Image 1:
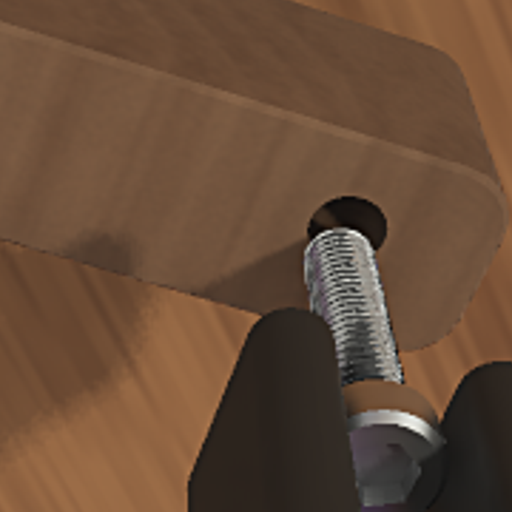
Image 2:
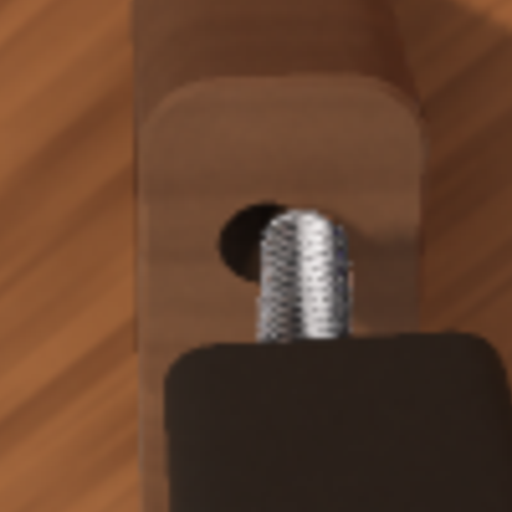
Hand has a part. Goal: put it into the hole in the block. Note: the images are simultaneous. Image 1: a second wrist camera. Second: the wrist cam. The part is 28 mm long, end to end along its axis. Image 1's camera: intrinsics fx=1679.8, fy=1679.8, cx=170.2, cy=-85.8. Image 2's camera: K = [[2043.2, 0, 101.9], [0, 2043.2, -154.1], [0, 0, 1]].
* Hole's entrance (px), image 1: (347, 230)
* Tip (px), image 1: (338, 257)
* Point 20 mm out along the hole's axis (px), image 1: (376, 391)
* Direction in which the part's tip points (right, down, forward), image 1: [0.00, -0.31, 0.95]
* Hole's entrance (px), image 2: (266, 243)
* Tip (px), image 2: (304, 243)
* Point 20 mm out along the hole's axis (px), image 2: (294, 441)
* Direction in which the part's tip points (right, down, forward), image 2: [0.08, -0.44, 0.89]
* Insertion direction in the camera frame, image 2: [-0.01, -0.41, 0.91]
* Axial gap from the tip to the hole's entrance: 0 mm
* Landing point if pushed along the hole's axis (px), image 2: (304, 240)
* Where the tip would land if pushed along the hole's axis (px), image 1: (338, 254)

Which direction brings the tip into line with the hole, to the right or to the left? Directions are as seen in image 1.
Right

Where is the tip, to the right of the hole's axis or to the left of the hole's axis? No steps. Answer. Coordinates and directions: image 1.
Left

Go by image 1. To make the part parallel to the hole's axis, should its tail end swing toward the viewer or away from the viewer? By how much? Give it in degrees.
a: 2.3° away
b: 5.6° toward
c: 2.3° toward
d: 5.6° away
d

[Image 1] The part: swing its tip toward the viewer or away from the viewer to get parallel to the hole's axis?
Toward

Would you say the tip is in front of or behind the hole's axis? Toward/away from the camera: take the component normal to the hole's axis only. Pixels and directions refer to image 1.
Behind

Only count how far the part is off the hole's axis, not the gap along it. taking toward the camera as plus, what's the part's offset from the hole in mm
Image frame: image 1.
-2 mm

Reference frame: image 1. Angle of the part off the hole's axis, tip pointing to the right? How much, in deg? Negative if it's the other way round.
-0.8

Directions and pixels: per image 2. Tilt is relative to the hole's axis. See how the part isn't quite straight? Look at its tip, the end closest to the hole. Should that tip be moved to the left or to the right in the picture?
Left
